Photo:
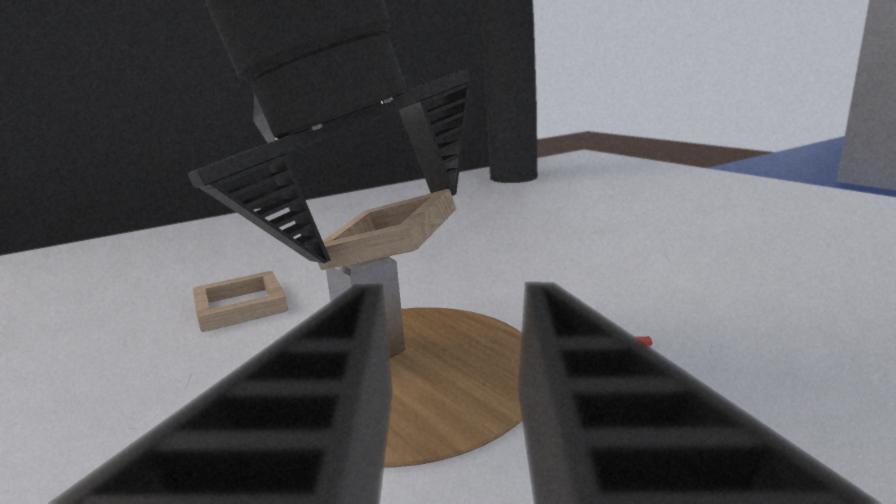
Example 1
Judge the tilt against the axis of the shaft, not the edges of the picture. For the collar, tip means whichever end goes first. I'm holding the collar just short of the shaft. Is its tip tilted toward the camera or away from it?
Toward the camera.
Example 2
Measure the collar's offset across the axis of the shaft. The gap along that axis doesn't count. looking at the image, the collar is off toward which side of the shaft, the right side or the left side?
the right side
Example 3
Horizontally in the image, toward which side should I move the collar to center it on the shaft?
The left.
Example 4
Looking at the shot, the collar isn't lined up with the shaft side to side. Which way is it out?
Right
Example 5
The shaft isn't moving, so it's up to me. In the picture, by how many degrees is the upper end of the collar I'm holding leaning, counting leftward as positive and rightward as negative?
15.4°
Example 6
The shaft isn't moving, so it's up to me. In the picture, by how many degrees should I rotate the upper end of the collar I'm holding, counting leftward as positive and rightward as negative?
-15.4°
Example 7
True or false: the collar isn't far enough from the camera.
True
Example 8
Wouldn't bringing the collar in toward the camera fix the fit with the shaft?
No
